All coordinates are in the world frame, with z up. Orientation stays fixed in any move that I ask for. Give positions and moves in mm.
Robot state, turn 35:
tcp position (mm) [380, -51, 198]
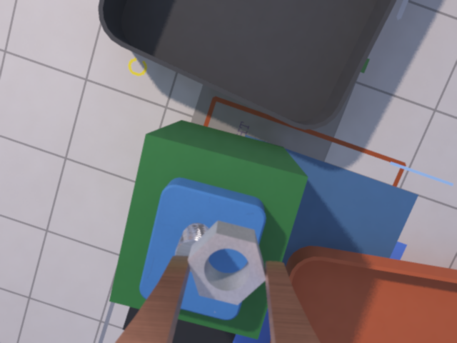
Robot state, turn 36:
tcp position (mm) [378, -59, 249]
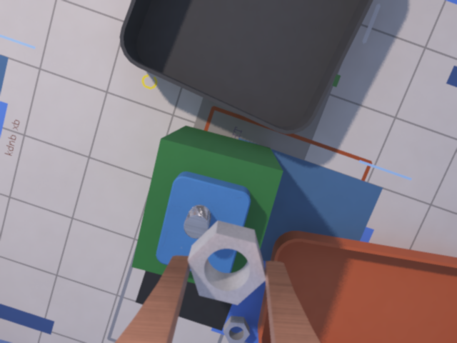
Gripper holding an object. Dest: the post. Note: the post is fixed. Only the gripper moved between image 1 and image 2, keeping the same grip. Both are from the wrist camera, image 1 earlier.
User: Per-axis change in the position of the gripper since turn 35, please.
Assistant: [-2, -8, 51]
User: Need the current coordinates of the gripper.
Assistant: [378, -59, 249]
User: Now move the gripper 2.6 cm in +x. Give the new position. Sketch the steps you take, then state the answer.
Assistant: Now at [378, -59, 249]
Move by [26, 0, 0]
x: 378 + 26 = 404
y: -59 + 0 = -59
z: 249 + 0 = 249
Final answer: [404, -59, 249]
